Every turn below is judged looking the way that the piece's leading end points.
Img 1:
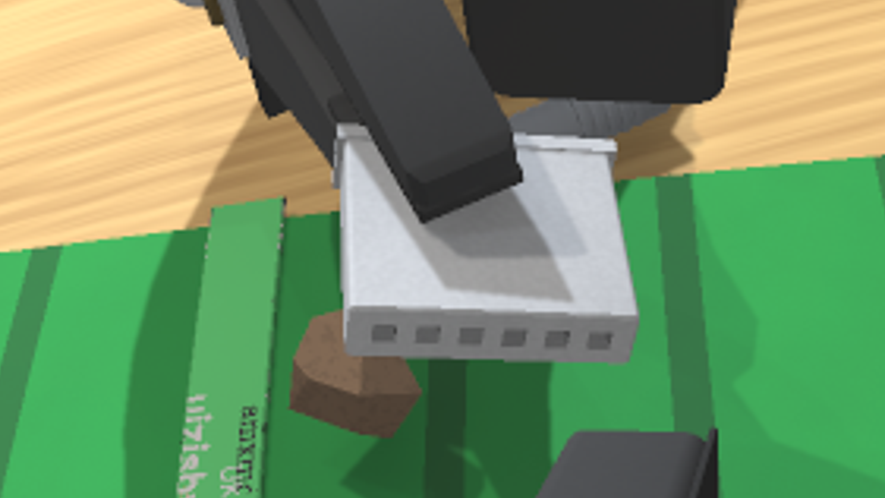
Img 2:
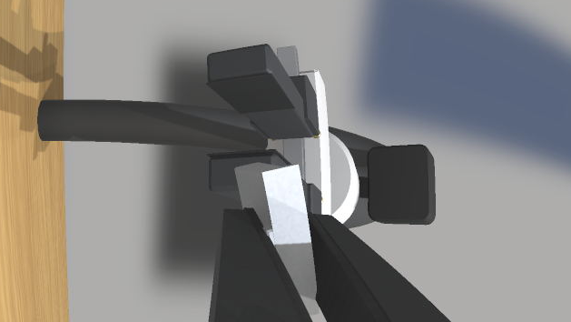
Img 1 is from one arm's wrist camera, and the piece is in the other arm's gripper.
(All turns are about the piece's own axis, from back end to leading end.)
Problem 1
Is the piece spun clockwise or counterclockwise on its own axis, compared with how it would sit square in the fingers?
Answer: counterclockwise
